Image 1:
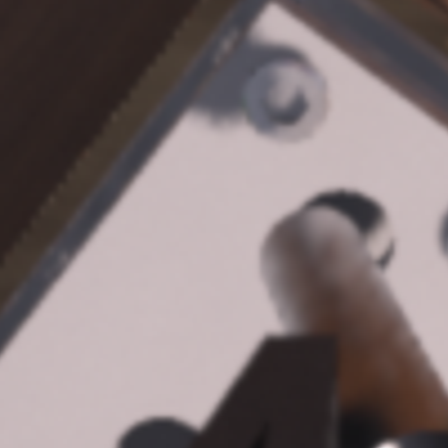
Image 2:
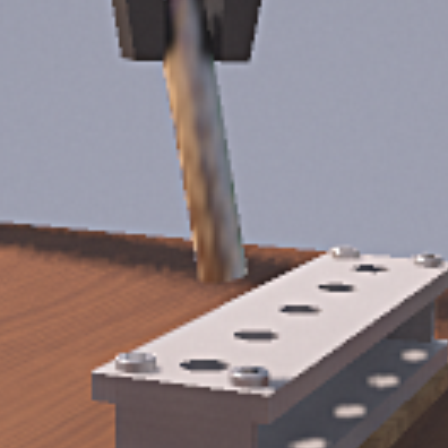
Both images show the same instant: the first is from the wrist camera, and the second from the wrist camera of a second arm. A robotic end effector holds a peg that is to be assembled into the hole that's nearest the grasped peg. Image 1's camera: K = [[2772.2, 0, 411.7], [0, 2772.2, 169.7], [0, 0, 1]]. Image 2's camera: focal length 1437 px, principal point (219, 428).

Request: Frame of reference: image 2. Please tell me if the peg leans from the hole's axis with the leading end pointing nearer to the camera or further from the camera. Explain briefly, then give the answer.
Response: If it were straight, the peg would be seen about 79° from end-on
It's seen about 76° from end-on
Its rear end leans 79 - 76 = 3° nearer to the camera, so its leading end points further from the camera
Answer: further

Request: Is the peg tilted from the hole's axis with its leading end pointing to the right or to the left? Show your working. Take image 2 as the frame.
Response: Leading end at (223, 275)
30 mm back along its center line: (193, 91)
If it were straight, that would be at (227, 88)
The difference has a component of 33.9 px to the left
At about 6.37 px/mm, that's 33.9 / 6.37 = 5.3 mm
Its rear end leans asin(5.3 / 30) = 10° that way, so its leading end points to the right
Answer: right

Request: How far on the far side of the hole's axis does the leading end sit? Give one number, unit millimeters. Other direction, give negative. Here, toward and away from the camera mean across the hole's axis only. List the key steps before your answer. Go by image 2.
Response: Image 2: leading end at (223, 275), hole at (205, 365)
Image 1: leading end at (312, 259), hole at (341, 240)
Let g be the gap along the axis, d the offset away from image 2's camera, and s the offset to the right in image 2
s ≈ 2.7 mm
In image 2 it looks 14.7 mm out along the axis: 0.97 g + 0.25 d = 14.7
In image 1 it looks 1.6 mm out along the axis: 0.32 g + 0.93 d - 0.17 s = 1.6
Solving: g = 16.0 mm, d = -3.3 mm
Answer: -3.3

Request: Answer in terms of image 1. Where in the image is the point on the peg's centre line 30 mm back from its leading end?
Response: (383, 403)

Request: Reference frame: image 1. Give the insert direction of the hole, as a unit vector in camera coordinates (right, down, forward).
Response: [0.00, -0.29, 0.96]

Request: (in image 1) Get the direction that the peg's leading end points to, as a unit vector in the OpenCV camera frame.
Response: [-0.19, -0.28, 0.94]

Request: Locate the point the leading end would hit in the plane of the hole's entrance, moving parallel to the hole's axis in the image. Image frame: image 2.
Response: (221, 371)

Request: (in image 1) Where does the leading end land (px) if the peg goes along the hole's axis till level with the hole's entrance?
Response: (319, 194)
